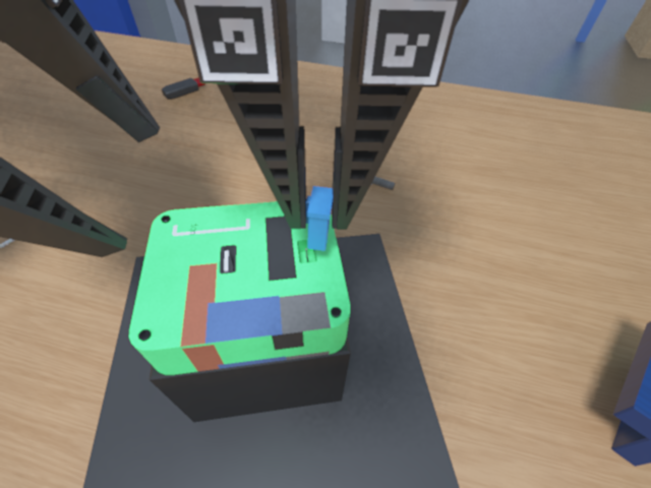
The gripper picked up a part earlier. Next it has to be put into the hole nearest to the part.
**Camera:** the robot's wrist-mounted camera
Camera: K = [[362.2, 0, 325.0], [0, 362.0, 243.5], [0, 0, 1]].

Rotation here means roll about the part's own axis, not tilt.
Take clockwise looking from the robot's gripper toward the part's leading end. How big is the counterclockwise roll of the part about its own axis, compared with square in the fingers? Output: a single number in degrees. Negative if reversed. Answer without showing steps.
-7
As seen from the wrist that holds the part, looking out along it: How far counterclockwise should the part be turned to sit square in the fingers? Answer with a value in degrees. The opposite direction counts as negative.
+7
